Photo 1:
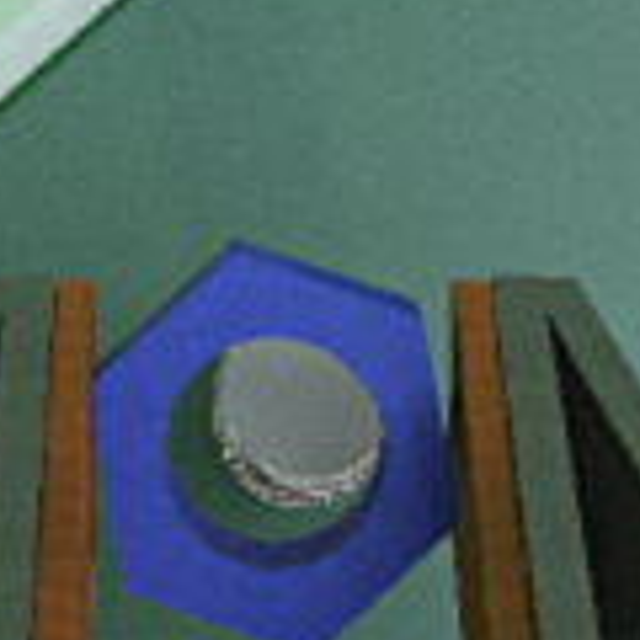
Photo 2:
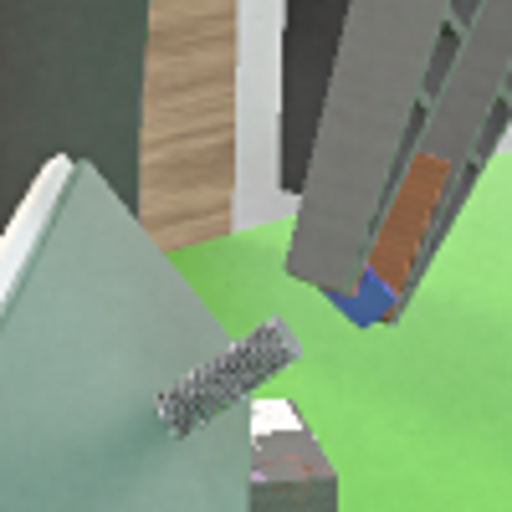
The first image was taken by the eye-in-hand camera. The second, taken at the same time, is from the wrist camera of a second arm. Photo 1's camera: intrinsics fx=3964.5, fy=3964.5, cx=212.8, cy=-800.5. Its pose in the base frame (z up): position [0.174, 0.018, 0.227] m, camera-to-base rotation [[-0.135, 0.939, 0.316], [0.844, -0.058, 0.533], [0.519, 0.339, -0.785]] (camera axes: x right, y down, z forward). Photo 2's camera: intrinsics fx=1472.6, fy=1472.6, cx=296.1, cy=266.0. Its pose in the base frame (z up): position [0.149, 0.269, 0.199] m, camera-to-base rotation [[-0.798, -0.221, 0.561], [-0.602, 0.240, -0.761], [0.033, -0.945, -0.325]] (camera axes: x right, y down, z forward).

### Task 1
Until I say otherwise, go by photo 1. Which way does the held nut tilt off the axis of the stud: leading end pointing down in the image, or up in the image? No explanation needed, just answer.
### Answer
up
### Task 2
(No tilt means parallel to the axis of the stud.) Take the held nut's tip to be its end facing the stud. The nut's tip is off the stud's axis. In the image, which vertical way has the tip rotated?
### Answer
Up
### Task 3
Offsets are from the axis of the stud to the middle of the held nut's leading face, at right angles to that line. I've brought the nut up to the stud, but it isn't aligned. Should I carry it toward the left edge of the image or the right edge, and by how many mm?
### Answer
The right edge, 1.7 mm
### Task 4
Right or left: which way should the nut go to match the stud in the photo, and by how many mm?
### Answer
Right, 1.7 mm
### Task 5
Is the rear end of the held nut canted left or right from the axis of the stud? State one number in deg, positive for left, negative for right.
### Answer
1
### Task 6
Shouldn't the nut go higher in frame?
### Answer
Yes
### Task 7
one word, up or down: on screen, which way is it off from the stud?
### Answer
down
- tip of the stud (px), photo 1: (311, 385)
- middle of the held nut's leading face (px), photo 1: (273, 429)
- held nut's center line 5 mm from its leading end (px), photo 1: (274, 447)
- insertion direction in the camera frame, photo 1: [0.00, 0.35, 0.94]
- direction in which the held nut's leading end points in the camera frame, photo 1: [0.01, 0.17, 0.99]
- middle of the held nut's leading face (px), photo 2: (330, 296)
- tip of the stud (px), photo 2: (288, 335)
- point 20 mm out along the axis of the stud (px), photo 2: (399, 260)
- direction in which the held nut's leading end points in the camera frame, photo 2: [-0.71, 0.69, 0.10]
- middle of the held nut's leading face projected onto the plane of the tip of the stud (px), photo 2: (286, 326)
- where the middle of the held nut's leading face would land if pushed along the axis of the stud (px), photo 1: (270, 441)
